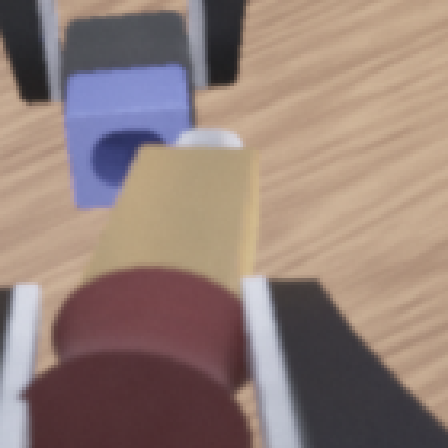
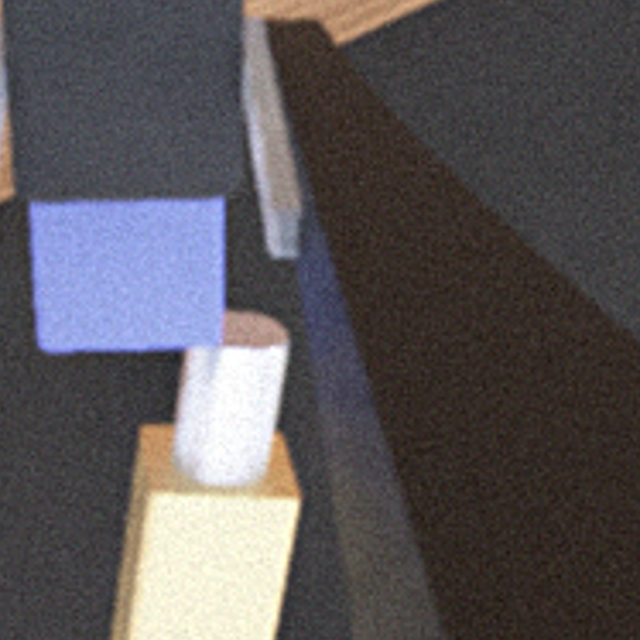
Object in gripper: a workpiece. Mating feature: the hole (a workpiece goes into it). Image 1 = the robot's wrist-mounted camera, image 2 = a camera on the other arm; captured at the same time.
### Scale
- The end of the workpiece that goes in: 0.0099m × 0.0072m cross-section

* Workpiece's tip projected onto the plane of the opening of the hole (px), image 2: [240, 306]
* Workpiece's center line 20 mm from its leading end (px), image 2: [212, 497]
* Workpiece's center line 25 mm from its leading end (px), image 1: [191, 214]
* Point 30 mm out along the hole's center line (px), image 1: [132, 256]
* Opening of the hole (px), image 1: [130, 158]
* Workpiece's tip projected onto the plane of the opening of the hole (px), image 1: [207, 146]
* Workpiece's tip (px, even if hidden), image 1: [208, 154]
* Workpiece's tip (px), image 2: [239, 330]
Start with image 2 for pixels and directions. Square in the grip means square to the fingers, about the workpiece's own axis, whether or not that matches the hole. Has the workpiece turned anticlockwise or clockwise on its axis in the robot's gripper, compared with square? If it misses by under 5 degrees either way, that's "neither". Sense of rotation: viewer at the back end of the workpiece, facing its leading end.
neither
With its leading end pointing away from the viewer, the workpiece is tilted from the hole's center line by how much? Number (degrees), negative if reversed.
7
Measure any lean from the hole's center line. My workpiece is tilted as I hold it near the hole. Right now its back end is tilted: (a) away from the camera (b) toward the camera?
b
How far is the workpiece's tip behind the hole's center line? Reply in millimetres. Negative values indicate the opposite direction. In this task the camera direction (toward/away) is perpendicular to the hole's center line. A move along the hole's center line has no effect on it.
-0.3
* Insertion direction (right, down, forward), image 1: [-0.01, -0.52, 0.86]
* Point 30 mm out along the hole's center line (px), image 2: [134, 530]
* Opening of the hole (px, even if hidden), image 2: [129, 304]
